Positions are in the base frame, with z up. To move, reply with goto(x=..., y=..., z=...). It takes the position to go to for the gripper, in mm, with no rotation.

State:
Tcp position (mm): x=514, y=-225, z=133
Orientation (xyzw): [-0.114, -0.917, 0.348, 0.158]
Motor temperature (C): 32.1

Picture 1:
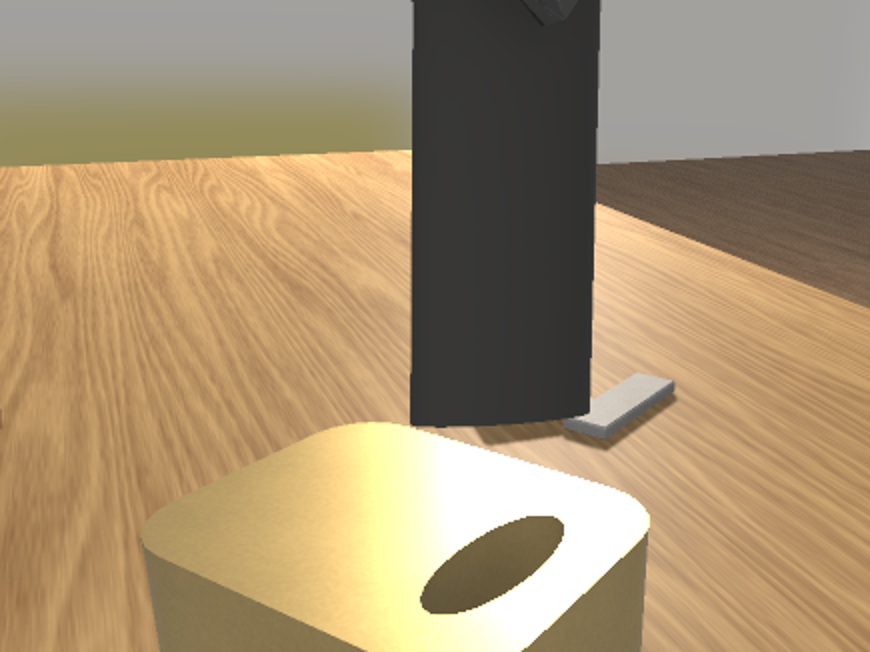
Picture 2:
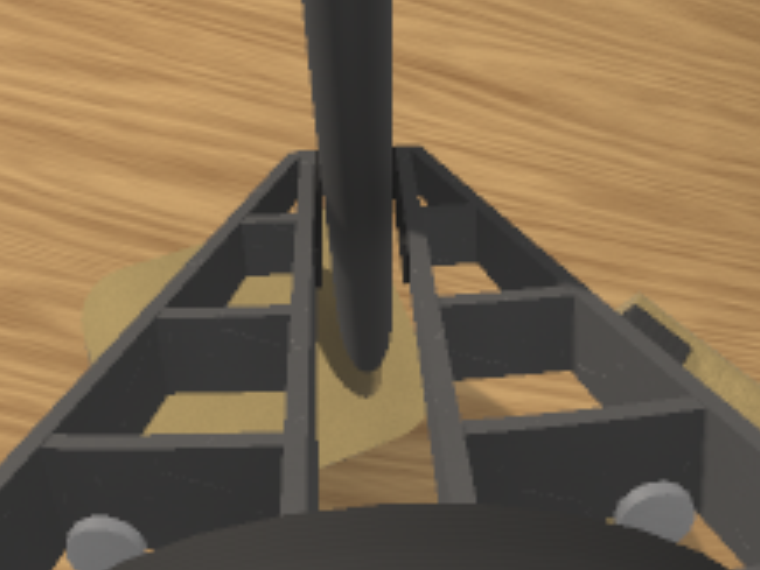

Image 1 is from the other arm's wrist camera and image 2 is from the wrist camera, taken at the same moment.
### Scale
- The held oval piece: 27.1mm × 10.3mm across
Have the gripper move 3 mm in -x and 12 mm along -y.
goto(x=511, y=-237, z=133)
